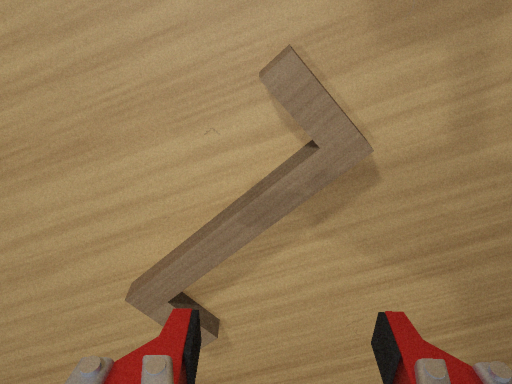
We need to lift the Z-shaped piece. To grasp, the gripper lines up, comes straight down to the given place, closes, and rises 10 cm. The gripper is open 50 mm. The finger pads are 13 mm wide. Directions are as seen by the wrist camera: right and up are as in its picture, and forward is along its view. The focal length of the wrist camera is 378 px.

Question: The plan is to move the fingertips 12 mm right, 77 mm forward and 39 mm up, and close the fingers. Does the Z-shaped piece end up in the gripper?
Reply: No
